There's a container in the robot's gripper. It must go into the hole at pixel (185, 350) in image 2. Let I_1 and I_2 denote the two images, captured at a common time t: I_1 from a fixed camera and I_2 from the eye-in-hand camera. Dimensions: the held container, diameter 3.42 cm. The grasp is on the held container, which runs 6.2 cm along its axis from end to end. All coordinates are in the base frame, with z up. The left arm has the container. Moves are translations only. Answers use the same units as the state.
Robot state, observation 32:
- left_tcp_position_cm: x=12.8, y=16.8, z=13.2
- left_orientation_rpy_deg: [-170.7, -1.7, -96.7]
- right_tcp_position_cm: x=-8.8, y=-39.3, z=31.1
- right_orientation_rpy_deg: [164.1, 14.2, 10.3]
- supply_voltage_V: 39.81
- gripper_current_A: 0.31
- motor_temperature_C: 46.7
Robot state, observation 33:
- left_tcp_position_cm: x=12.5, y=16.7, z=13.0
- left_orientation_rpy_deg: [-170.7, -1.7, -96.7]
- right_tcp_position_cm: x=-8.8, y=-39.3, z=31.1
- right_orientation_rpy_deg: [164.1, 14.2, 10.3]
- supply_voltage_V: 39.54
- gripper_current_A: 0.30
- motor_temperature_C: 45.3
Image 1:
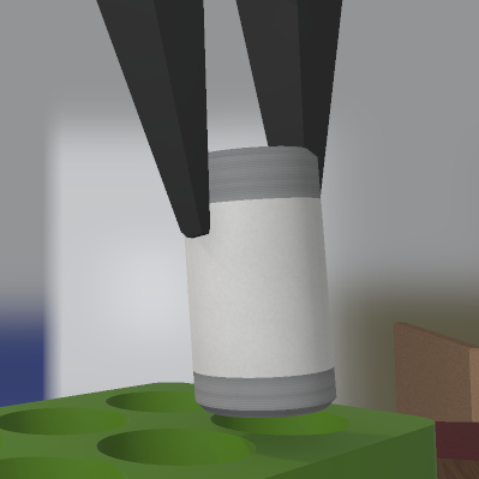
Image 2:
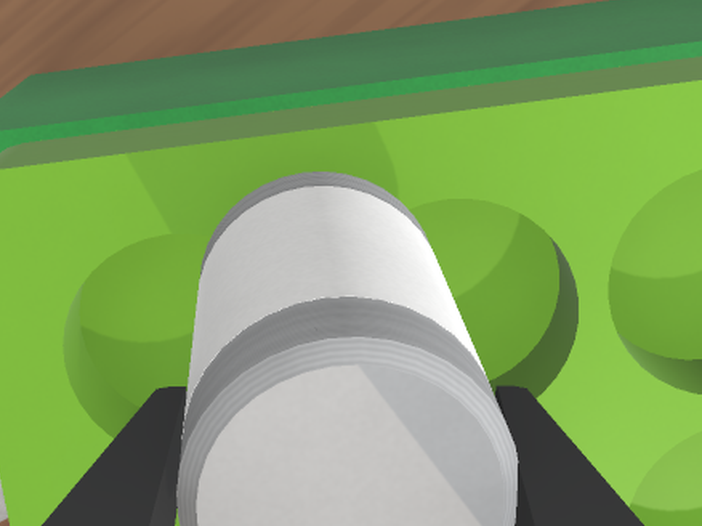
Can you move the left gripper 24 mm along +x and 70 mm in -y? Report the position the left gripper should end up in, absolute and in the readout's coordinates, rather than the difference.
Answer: x=14.9, y=9.7, z=13.0
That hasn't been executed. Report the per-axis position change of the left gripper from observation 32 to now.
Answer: x=-0.3, y=-0.1, z=-0.2
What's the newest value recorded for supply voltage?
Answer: 39.54 V
